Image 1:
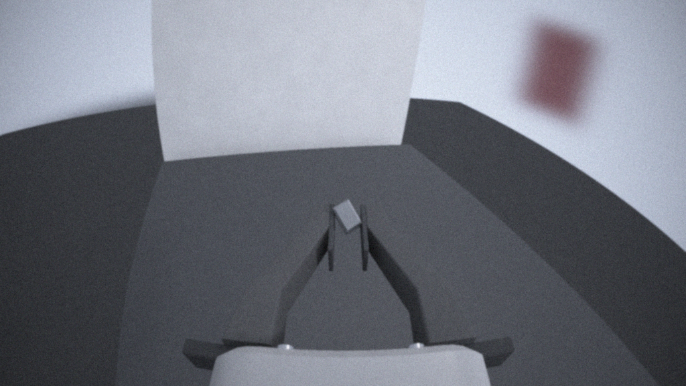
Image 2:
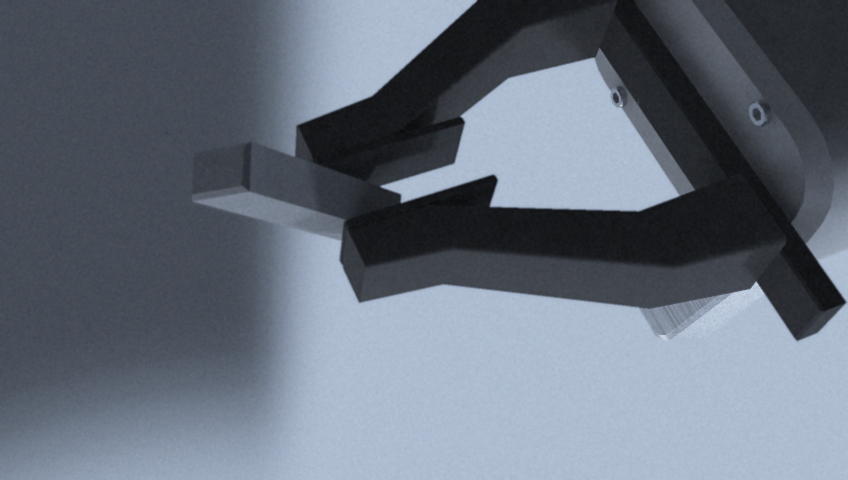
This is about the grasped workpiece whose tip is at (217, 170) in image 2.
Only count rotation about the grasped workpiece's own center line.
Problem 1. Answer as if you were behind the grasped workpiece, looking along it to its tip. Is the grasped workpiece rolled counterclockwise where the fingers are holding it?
yes
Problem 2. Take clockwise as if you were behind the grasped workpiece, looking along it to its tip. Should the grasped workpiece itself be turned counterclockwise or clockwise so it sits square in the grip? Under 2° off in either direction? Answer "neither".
clockwise
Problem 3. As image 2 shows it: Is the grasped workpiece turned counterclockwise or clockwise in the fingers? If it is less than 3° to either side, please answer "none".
clockwise
